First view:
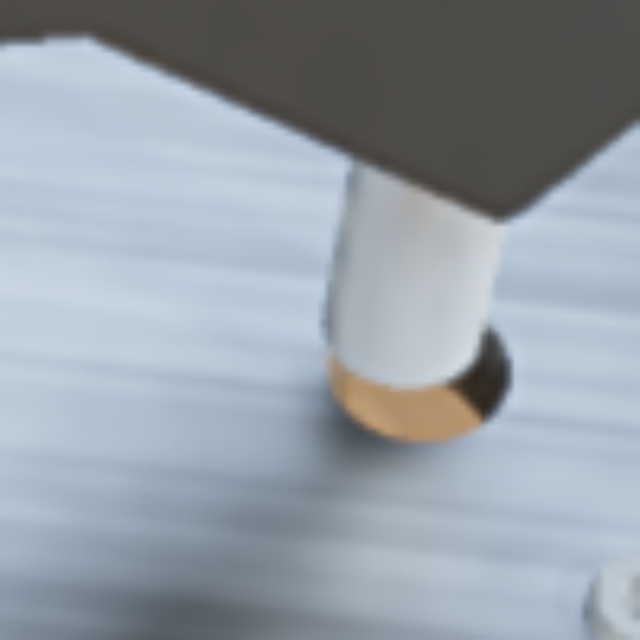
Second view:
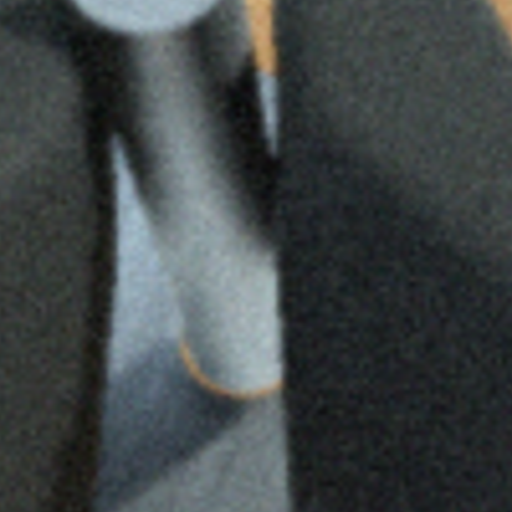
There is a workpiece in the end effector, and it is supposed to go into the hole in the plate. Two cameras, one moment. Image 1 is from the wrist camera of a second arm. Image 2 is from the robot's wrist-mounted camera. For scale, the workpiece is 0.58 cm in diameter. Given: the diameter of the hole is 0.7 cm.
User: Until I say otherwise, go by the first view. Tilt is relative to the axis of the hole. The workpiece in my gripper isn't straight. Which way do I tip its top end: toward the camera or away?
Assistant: Toward the camera.
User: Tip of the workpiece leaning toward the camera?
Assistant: Yes
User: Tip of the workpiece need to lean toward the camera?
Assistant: No
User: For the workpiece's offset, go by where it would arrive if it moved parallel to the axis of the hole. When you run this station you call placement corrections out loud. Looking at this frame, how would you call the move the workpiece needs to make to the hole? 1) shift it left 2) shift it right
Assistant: 2
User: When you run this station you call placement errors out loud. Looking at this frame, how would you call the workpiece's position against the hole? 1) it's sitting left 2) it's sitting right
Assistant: 1
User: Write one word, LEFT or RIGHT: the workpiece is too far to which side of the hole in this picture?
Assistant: LEFT
